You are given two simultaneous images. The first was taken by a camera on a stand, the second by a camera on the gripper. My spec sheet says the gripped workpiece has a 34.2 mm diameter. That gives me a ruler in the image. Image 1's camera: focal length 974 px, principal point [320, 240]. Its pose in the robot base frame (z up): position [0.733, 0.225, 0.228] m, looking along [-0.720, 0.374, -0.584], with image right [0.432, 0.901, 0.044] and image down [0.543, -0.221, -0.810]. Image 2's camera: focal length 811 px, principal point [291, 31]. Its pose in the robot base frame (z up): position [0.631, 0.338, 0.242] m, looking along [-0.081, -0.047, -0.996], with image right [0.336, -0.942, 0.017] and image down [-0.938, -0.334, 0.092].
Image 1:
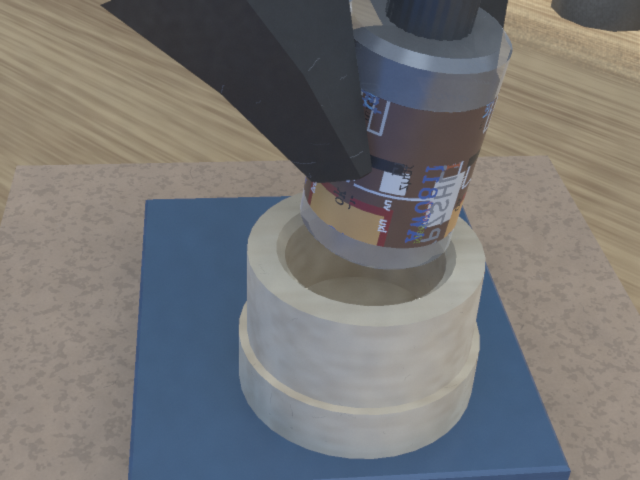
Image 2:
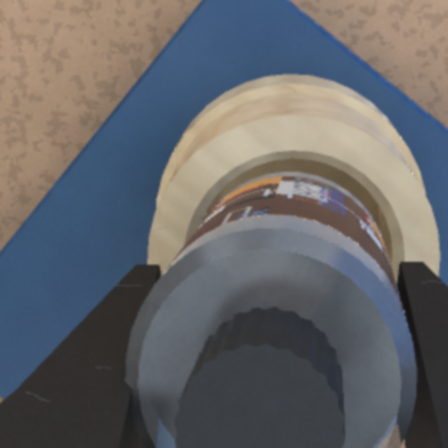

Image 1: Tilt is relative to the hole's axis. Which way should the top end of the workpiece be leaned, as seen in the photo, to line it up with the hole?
Left
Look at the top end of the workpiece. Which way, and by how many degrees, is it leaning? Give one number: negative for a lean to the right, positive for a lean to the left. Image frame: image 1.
-8°
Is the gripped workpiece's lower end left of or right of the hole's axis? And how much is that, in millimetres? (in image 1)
right, 1 mm
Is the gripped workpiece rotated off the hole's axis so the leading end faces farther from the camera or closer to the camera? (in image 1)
farther
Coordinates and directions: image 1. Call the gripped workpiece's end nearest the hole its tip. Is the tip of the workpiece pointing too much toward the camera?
No
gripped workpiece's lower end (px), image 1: [374, 225]
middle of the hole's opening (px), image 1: [366, 248]
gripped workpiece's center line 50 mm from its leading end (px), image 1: [428, 20]
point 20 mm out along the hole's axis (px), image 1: [372, 173]
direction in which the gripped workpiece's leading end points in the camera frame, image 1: [-0.17, 0.78, 0.61]
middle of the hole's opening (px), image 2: [294, 259]
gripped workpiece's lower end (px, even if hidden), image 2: [290, 267]
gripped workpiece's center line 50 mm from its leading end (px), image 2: [268, 381]
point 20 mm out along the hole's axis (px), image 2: [296, 305]
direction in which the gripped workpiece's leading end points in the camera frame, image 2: [0.05, 0.03, 1.00]
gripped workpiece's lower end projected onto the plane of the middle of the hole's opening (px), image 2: [289, 254]
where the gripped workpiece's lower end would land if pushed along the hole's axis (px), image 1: [371, 248]
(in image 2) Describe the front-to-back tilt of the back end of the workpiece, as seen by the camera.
Leaning toward the camera
